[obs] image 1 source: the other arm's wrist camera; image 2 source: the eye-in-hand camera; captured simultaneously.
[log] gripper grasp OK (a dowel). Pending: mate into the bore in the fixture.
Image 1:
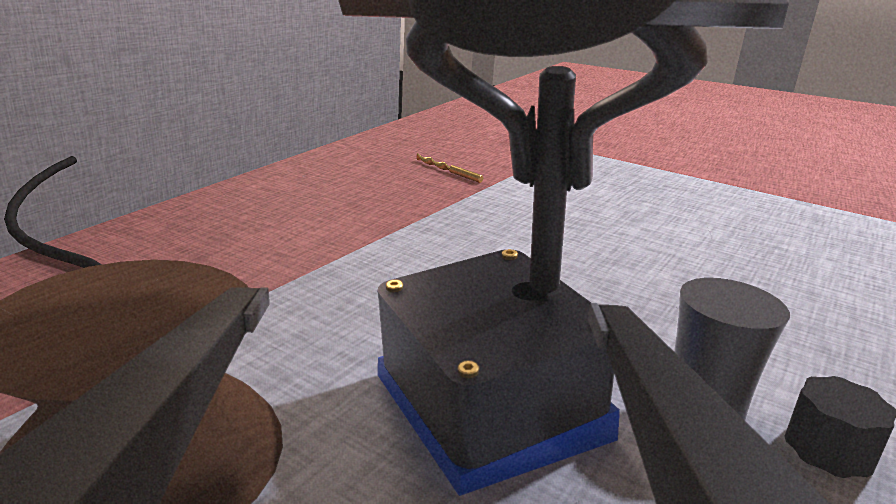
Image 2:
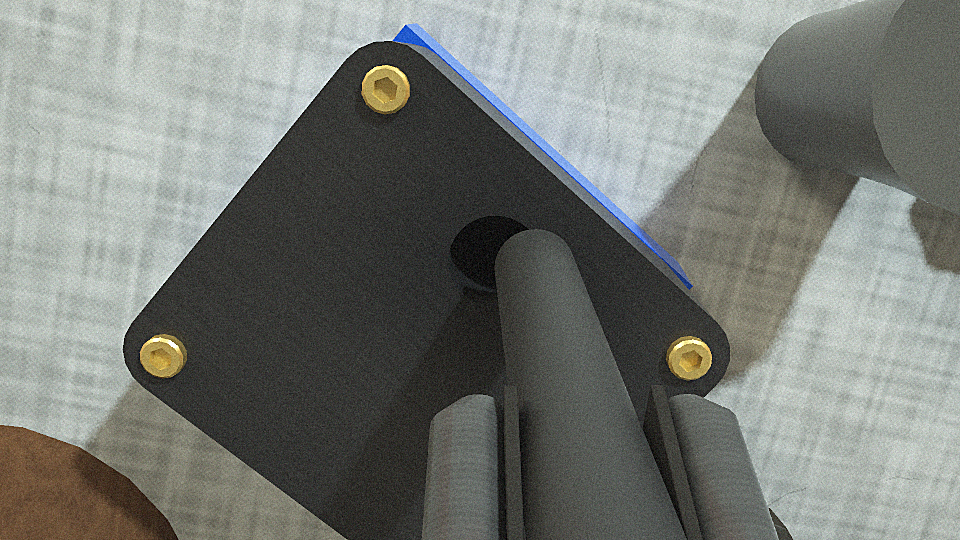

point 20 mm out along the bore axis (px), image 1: [531, 233]
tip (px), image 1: [544, 287]
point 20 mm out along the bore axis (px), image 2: [497, 315]
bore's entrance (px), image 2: [494, 261]
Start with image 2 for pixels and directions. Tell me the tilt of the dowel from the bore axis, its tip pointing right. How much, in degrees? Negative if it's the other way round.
-2
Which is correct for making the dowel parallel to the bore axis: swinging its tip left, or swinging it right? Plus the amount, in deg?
right, 2°
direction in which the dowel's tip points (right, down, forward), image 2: [-0.03, -0.35, 0.93]
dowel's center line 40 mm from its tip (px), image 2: [584, 462]
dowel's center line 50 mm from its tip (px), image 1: [553, 135]
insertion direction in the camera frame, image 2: [0.00, -0.27, 0.96]
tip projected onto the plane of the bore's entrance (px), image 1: [543, 292]
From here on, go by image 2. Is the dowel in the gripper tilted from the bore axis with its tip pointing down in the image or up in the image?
up
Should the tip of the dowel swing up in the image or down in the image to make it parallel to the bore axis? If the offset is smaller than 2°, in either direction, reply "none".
down
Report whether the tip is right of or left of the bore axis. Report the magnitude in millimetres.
right, 4.5 mm
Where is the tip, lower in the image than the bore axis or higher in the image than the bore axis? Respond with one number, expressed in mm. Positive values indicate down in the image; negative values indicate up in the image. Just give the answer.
-0.3
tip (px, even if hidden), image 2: [533, 263]
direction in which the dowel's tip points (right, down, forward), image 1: [0.03, 0.84, 0.54]
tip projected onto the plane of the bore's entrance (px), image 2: [532, 258]
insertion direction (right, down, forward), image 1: [0.02, 0.89, 0.46]
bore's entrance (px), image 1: [529, 291]
